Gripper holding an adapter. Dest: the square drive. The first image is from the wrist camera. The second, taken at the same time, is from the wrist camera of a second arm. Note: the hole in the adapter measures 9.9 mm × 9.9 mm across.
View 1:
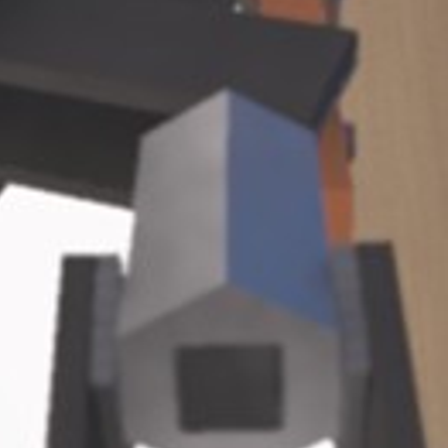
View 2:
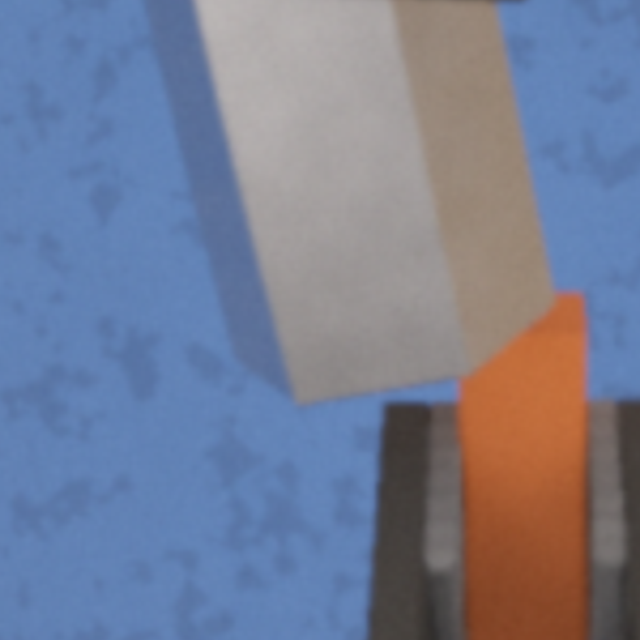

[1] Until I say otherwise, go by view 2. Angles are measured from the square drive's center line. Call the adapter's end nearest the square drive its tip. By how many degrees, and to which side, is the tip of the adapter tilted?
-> 10° to the right
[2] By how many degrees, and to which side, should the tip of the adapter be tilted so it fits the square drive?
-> 10° to the left
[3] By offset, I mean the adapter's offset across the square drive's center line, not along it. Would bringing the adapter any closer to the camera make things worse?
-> Yes
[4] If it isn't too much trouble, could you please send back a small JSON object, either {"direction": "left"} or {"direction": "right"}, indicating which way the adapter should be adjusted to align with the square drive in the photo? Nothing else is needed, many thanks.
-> {"direction": "right"}
